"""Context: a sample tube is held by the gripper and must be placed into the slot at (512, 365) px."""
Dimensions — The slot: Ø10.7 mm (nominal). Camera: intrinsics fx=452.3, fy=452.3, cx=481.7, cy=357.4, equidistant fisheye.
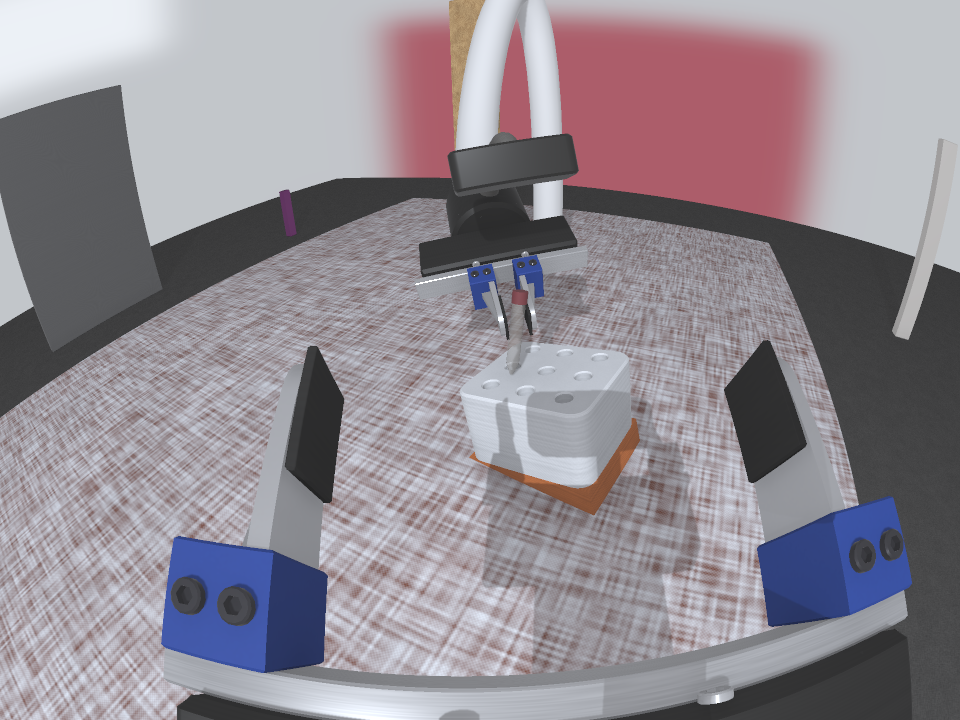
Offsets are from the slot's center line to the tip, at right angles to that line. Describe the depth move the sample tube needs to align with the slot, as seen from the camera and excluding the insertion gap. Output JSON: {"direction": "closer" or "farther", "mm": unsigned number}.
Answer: {"direction": "farther", "mm": 15}
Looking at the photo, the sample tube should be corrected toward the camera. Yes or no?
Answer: No
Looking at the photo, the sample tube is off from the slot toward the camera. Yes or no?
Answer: Yes
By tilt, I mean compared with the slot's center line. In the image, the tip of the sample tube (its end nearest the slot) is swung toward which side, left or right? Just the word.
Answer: left
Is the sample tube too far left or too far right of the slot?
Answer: left
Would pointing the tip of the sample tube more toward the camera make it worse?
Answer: Yes
